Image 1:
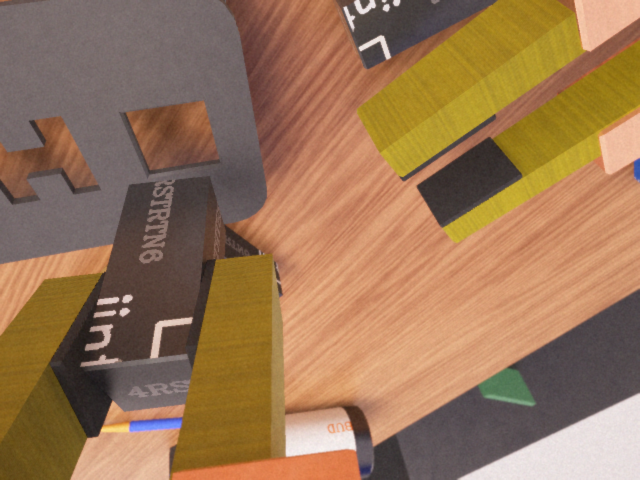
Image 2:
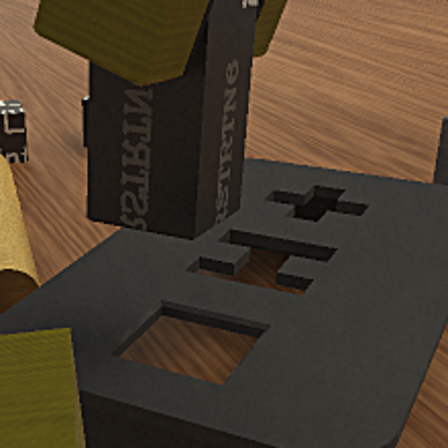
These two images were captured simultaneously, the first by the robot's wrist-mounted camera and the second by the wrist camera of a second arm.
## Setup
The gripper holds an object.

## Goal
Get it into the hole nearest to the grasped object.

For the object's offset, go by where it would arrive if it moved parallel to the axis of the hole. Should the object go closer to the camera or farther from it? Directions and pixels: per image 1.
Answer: Closer
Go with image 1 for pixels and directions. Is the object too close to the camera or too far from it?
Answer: Too far
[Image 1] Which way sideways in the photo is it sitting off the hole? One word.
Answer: right
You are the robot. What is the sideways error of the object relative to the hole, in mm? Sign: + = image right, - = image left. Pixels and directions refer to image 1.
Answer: +1.7 mm
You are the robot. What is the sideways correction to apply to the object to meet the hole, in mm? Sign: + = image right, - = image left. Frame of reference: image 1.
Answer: -1.7 mm
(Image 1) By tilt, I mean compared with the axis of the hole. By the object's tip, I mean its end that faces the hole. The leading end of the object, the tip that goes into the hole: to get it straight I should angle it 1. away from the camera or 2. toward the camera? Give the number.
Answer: 1
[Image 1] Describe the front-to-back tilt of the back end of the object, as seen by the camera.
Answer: Leaning away from the camera
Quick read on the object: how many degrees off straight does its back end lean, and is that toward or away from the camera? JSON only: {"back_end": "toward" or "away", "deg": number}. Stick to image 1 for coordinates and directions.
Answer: {"back_end": "away", "deg": 2}
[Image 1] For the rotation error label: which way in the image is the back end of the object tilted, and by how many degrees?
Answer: Left, 5°
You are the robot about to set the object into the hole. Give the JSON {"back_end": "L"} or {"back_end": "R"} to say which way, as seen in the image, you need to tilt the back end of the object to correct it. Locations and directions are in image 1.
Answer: {"back_end": "R"}
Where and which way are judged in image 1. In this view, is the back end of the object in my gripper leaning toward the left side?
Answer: Yes
